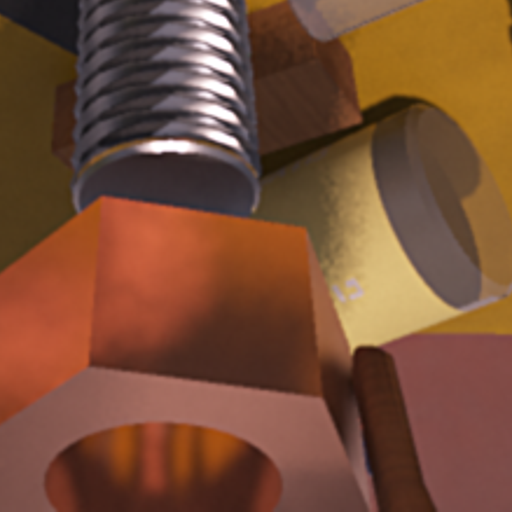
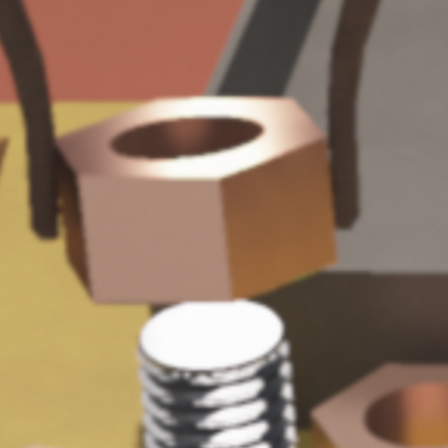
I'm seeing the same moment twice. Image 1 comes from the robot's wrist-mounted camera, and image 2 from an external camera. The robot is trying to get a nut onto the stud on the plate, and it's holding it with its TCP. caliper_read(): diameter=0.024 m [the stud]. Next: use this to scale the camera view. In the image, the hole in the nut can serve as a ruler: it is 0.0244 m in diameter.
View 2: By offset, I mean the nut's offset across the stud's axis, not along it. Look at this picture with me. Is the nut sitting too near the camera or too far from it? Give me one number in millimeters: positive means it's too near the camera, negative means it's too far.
+2.9 mm

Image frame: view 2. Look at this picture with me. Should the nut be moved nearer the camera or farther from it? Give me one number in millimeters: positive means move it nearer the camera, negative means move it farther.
-2.9 mm

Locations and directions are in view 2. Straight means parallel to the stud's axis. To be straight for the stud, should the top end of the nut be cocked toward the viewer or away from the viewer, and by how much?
Toward the viewer, 9°

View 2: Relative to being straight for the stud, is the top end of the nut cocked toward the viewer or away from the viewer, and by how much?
Away from the viewer, 9°

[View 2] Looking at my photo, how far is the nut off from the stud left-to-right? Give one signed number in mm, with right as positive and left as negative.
-0.6 mm
